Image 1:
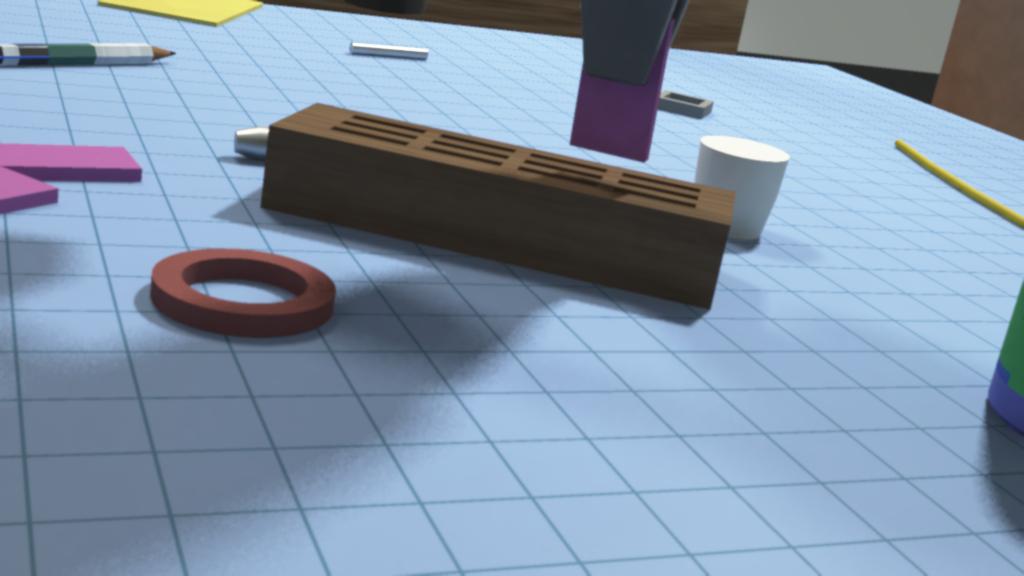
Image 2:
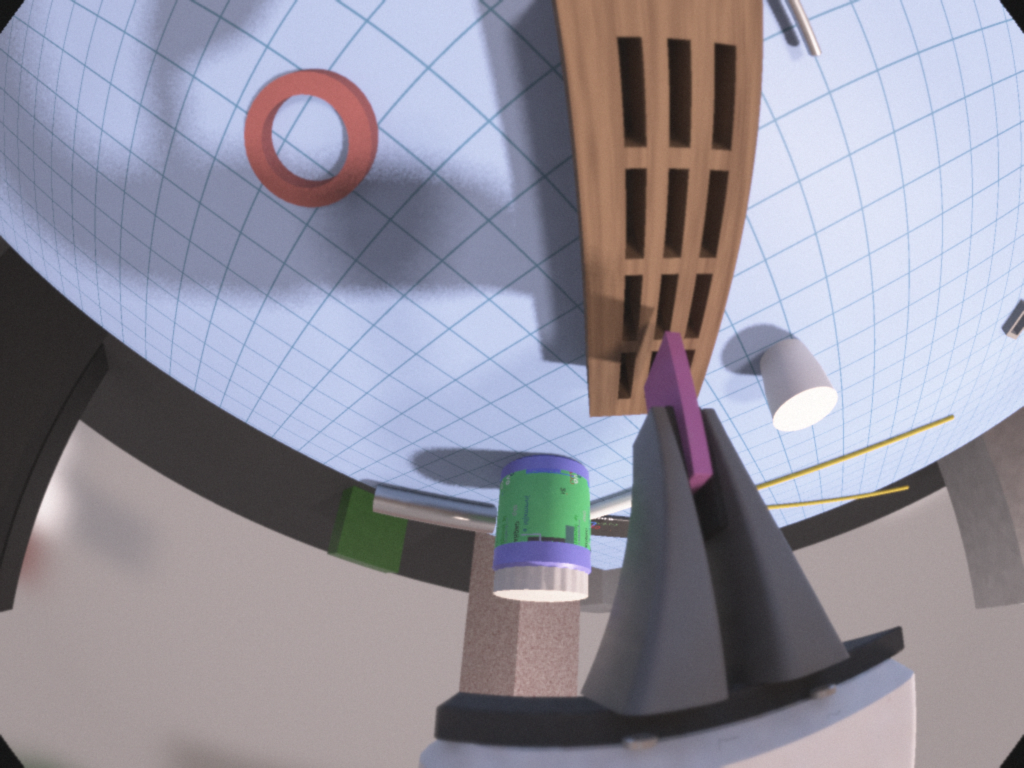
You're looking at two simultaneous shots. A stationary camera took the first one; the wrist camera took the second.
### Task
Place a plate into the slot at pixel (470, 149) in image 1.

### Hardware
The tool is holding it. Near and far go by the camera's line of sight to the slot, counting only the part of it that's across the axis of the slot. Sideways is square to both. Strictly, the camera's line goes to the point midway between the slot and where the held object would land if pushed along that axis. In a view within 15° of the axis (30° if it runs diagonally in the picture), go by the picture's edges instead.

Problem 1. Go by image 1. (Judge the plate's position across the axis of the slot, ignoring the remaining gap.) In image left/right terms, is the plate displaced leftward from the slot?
No
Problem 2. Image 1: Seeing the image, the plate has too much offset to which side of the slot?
The right
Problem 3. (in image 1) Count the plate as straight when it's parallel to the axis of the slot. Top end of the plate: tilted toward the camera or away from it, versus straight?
Toward
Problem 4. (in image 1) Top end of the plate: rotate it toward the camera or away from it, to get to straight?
Away
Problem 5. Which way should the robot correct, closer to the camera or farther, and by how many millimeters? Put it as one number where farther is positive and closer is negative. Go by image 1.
+7.3 mm
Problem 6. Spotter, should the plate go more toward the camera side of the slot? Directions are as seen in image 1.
No
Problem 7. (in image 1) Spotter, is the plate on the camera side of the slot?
Yes
